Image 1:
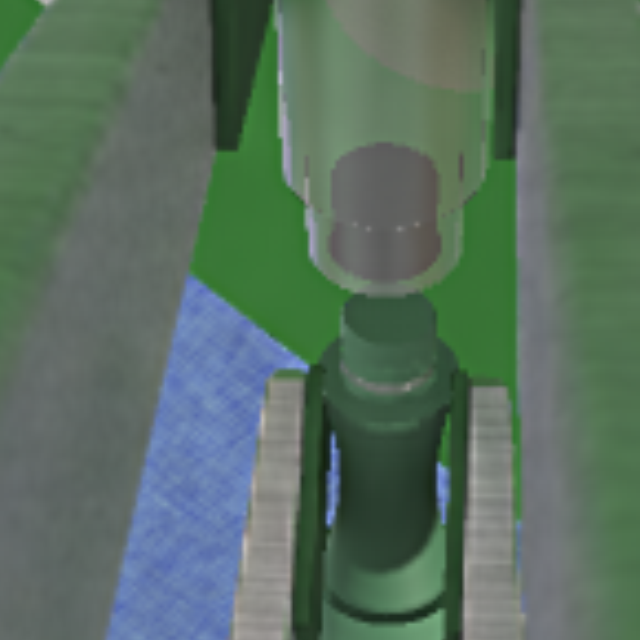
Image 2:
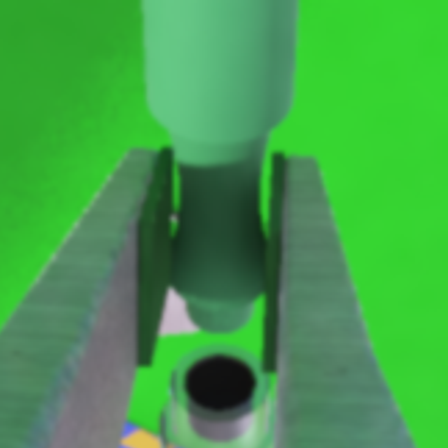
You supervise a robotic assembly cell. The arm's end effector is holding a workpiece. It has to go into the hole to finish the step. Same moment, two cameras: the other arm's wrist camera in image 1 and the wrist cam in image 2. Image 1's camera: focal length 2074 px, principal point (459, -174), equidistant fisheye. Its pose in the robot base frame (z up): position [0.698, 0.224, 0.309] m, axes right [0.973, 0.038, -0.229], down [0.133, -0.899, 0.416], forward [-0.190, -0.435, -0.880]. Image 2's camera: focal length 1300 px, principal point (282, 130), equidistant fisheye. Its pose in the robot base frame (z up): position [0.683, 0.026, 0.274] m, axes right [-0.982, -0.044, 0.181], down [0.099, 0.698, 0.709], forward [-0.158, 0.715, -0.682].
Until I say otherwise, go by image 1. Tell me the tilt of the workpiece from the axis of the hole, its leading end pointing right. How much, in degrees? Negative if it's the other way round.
0

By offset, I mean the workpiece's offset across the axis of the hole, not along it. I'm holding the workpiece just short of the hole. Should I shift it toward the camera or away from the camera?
I should shift it toward the camera.

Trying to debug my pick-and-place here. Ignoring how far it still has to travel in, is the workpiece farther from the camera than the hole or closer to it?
Farther
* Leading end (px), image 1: (388, 313)
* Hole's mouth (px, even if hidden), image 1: (385, 243)
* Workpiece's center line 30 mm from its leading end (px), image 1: (387, 580)
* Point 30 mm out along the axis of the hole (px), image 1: (387, 530)
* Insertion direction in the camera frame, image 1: [0.02, -0.86, -0.51]
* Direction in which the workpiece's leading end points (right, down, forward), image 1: [0.03, -0.86, -0.50]
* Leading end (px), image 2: (219, 309)
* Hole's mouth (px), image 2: (220, 382)
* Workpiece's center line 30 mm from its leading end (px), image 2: (220, 73)
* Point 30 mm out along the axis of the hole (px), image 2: (218, 167)
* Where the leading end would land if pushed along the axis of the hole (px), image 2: (220, 364)
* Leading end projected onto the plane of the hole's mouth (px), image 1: (388, 220)
